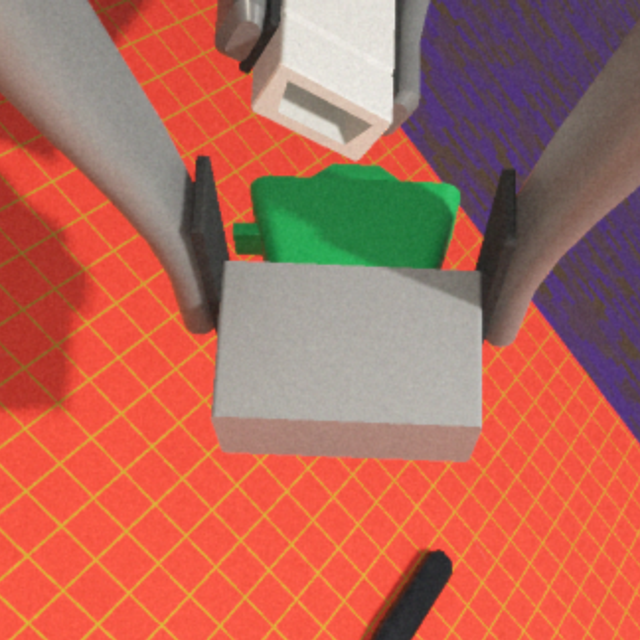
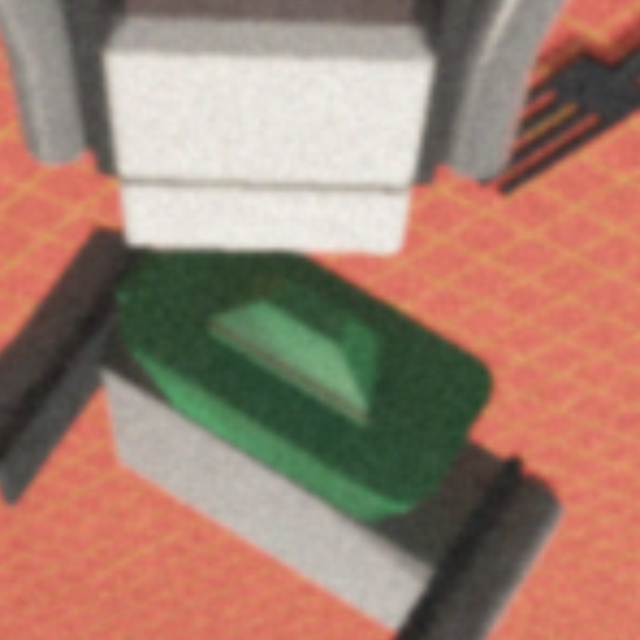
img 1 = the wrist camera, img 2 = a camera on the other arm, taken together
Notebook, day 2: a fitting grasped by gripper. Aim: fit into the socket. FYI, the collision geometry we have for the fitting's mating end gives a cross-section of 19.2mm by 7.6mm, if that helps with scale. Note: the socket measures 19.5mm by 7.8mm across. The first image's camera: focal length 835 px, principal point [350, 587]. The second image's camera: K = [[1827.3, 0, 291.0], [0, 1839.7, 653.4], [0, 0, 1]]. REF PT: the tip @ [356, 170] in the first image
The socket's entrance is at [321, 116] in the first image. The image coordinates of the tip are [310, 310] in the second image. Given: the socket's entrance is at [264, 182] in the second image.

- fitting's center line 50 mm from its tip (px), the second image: [296, 485]
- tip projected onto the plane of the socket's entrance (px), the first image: [358, 108]
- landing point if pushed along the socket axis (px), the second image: [316, 241]
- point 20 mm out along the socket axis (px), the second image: [262, 281]
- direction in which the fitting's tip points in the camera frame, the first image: [0.03, -0.97, 0.23]
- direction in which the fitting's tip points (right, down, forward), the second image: [0.03, -0.26, -0.97]
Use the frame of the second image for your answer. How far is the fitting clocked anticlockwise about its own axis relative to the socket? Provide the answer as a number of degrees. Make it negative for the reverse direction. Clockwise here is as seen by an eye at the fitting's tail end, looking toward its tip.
31
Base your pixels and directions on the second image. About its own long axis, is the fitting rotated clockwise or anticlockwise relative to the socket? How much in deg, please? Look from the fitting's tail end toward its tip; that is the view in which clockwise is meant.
anticlockwise, 31°
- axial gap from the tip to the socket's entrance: 14.4 mm
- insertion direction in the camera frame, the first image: [0.03, -0.97, 0.23]
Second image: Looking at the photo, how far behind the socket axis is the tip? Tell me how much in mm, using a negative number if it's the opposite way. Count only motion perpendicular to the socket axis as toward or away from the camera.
-5.7
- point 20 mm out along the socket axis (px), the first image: [317, 203]
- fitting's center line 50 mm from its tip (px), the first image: [347, 411]
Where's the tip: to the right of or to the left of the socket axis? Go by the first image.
right
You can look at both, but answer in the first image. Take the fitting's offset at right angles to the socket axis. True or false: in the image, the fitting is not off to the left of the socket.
True
